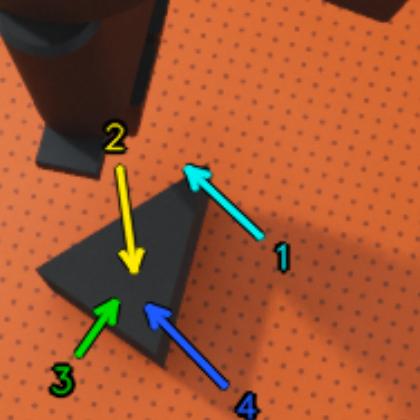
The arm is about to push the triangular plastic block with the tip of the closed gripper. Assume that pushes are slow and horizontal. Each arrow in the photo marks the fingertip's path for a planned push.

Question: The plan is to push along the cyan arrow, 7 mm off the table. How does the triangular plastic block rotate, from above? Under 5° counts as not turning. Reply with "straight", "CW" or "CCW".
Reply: CCW
